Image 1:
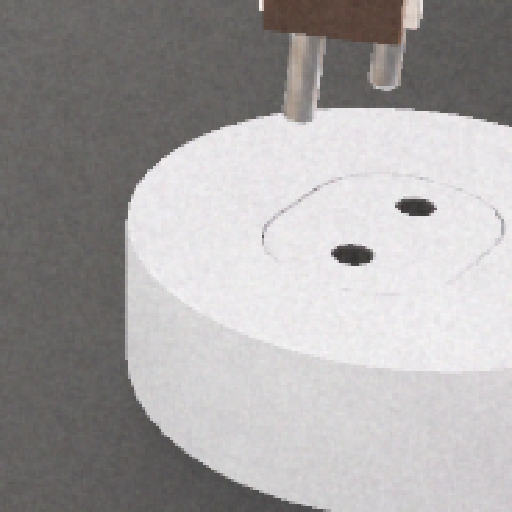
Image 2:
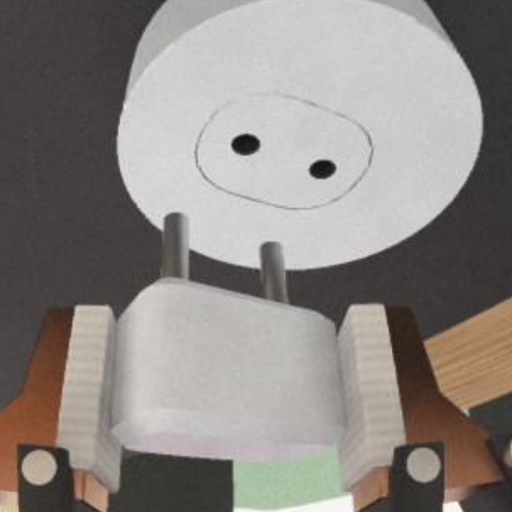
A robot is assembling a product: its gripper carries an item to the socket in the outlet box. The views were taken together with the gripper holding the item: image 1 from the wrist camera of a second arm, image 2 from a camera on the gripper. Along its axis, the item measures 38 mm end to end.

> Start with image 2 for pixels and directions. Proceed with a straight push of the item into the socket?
No. Tilt the item's back end 3° to the near side, pivoting on its tip. Roll it 6° counterclockwise, as seen from its back end. Move the item 13 mm right and 7 mm to the far side. Then slide it straight in.
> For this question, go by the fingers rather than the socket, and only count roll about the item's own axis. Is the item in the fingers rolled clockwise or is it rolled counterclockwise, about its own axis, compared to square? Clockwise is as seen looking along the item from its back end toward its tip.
Clockwise
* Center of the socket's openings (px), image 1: (385, 230)
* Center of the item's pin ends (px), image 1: (342, 101)
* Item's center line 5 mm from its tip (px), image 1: (346, 66)
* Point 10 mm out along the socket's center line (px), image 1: (390, 170)
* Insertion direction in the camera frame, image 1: [-0.07, 0.88, 0.48]
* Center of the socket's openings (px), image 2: (285, 157)
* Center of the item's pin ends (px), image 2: (225, 232)
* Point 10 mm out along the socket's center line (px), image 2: (289, 190)
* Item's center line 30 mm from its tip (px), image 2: (230, 397)
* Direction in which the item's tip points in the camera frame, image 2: [-0.02, -0.83, 0.56]
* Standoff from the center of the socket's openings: 26 mm
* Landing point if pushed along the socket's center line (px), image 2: (224, 135)
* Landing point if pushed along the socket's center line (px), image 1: (330, 267)
